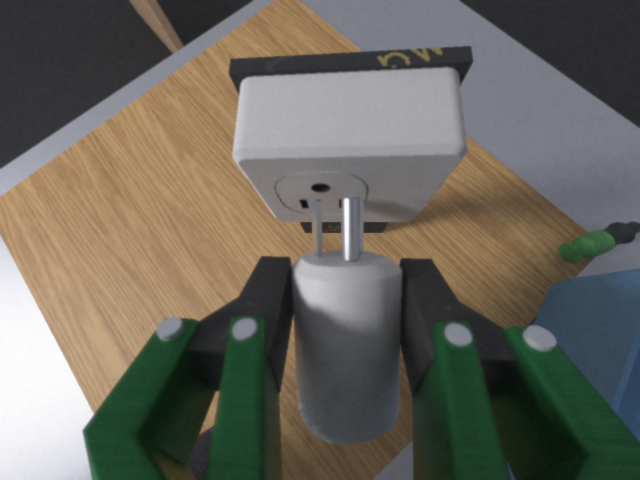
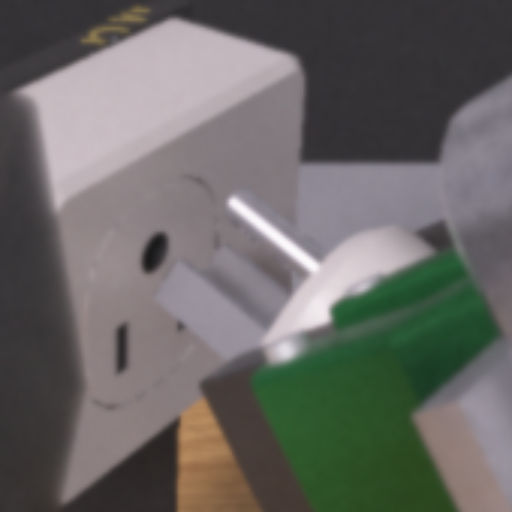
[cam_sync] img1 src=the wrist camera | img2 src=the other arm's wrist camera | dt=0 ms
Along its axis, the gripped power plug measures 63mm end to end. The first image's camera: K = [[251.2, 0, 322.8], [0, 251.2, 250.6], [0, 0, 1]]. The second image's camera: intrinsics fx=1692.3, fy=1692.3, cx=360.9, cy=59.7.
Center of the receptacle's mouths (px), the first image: [322, 197]
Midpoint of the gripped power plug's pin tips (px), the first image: [342, 198]
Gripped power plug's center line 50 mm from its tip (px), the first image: [344, 365]
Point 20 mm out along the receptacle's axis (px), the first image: [320, 260]
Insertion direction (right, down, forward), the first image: [0.02, -0.97, 0.23]
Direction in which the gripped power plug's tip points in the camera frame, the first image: [-0.02, -0.99, -0.14]
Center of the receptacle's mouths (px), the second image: [154, 292]
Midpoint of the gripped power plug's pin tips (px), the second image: [209, 236]
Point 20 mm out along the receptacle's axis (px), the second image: [282, 346]
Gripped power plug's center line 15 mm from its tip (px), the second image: [297, 308]
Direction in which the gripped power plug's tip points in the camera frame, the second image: [-0.77, -0.58, 0.27]
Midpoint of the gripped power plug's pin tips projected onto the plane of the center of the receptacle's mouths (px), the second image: [185, 227]
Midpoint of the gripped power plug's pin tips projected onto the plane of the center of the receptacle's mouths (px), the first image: [342, 186]
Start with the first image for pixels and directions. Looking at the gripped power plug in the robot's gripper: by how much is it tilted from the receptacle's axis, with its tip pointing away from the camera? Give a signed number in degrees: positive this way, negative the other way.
-22
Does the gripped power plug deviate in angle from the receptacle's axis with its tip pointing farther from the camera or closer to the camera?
Closer
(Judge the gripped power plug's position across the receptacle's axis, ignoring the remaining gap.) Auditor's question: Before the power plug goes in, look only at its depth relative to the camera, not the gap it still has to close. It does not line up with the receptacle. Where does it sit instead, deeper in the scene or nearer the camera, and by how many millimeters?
Nearer the camera, 7.0 mm
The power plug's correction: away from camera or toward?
Away from the camera.
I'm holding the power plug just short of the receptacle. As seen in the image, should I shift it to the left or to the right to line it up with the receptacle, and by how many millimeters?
To the left, 6.0 mm
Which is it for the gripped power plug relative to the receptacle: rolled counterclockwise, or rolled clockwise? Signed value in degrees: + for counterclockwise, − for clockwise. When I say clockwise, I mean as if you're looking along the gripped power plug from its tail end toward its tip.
-20
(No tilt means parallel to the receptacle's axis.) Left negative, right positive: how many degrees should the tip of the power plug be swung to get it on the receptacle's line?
2°
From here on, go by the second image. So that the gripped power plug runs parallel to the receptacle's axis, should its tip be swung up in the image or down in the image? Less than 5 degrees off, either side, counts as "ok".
Down
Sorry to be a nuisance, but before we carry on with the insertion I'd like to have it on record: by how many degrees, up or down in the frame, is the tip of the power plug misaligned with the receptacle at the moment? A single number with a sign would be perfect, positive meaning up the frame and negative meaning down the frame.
+17°
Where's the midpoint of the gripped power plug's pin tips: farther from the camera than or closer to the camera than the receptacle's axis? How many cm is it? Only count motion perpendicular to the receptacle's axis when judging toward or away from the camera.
Farther, 0.10 cm
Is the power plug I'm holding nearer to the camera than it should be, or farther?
It's farther than it should be.
